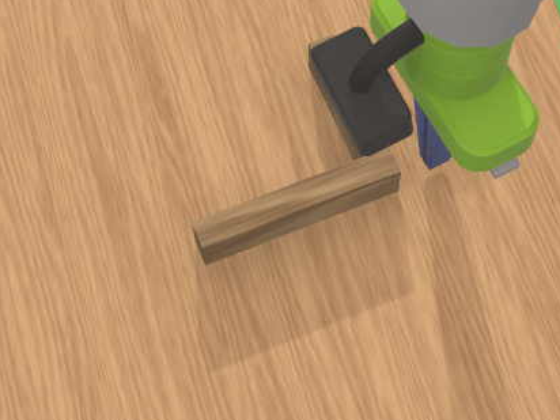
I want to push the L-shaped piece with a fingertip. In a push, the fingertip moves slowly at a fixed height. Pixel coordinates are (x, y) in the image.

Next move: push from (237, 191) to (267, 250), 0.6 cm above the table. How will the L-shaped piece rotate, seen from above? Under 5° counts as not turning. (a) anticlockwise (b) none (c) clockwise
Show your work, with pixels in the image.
In the image, it goes mostly down.
The center of mass is at (317, 165). Projected to the push's height, it's at (317, 170).
The push's line passes left of the center of mass.
Pushing down, left of the center of mass, turns it counterclockwise.
Answer: a
